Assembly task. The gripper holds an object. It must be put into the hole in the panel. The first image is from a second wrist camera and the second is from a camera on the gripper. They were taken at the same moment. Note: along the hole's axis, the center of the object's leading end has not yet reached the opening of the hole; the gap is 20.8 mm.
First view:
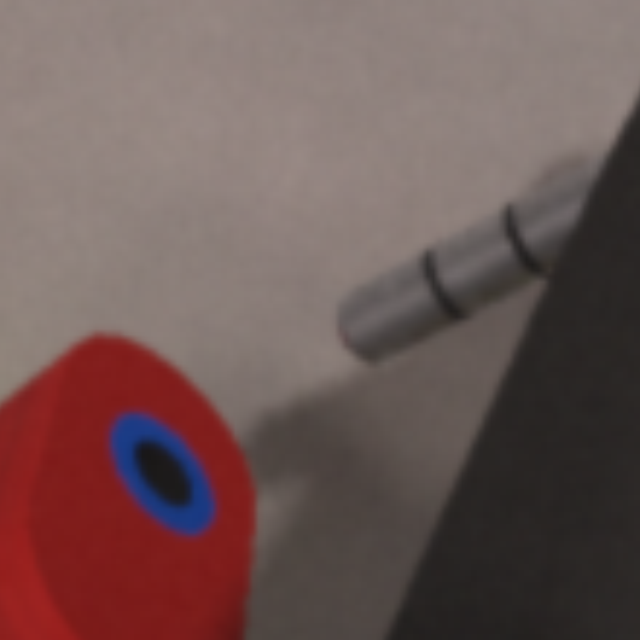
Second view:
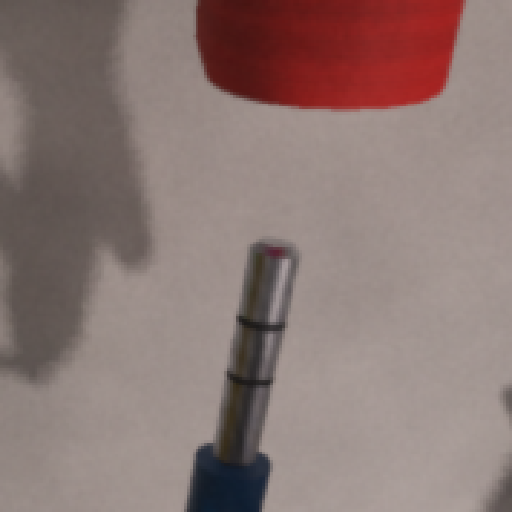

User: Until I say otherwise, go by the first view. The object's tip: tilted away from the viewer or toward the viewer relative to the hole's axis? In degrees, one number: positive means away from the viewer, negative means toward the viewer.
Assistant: 4
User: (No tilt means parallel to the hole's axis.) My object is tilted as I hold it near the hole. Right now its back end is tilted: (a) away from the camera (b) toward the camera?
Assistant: b
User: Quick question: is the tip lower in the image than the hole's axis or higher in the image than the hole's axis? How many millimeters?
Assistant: 0.4 mm lower
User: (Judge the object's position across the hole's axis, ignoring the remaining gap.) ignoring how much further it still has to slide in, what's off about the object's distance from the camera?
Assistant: it's too close
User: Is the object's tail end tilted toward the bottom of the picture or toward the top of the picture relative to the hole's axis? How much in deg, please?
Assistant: 9° down
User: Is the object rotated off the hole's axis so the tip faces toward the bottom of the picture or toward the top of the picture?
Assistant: Up
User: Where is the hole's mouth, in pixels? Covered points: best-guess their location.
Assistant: (163, 473)
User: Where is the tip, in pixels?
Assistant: (352, 334)
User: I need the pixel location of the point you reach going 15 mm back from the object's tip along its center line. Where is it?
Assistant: (508, 250)
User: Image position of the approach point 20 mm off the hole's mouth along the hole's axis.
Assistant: (346, 332)
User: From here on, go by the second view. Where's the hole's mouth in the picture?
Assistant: (297, 45)
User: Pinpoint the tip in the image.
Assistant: (276, 242)
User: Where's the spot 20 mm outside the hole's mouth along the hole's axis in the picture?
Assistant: (275, 232)
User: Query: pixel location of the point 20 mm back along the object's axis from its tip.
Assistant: (246, 394)
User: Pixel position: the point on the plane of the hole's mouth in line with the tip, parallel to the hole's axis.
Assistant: (300, 48)
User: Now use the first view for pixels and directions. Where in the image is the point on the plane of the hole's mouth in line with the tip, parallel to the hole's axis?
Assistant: (160, 481)
